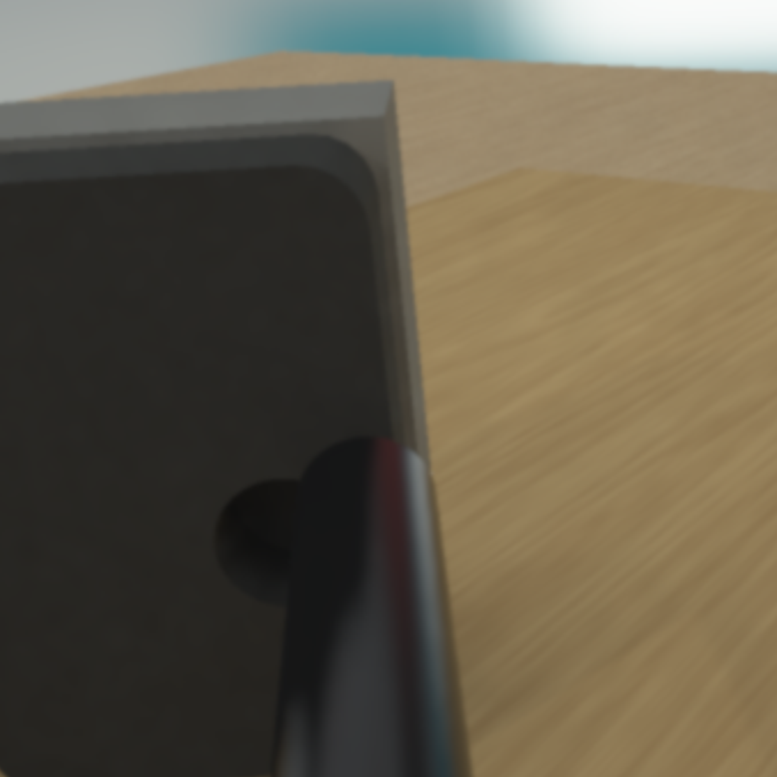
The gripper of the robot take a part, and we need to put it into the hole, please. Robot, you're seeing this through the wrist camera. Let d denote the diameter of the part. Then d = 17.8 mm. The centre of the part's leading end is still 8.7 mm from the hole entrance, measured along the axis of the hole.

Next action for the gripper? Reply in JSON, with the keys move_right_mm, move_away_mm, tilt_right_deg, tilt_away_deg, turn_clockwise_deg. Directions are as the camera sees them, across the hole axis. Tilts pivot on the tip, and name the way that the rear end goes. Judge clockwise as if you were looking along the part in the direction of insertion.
{"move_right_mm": -9.1, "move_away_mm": 13.0, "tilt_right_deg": -4, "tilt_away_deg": 1, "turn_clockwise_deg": 0}
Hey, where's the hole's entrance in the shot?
[287, 544]
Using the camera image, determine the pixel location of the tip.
[367, 500]
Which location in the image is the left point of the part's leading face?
[297, 489]
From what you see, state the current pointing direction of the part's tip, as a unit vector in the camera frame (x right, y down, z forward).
[-0.14, -0.42, 0.90]
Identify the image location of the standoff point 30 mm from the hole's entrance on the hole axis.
[258, 664]
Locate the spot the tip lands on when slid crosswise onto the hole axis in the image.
[280, 575]
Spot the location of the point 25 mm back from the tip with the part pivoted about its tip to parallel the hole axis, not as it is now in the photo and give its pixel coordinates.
[354, 599]
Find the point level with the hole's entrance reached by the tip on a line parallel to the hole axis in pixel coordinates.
[371, 472]
